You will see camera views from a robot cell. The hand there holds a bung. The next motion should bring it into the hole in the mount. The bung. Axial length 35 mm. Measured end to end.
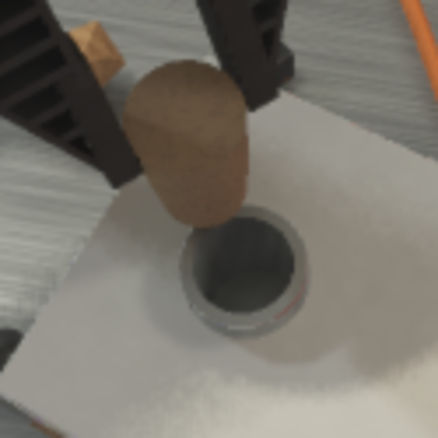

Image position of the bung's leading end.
(203,185)

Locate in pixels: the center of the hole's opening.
(243,264)

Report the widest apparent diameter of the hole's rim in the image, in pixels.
102 px

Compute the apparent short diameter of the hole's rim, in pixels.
95 px

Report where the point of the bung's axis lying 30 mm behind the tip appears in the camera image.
(187,128)

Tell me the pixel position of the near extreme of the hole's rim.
(256,311)

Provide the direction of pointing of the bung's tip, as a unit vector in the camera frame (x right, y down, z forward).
[0.05, 0.23, 0.97]

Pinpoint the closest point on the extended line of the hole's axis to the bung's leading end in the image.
(241,260)

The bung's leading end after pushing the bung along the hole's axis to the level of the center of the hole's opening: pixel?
(204,191)

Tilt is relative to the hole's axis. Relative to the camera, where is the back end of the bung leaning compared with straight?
Toward the camera

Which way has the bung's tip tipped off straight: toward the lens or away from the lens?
Away from the lens, by 3°.

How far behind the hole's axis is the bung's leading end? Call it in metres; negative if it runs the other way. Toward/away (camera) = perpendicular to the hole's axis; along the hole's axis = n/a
0.0194

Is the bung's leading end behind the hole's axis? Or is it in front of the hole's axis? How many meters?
behind, 0.0194 m
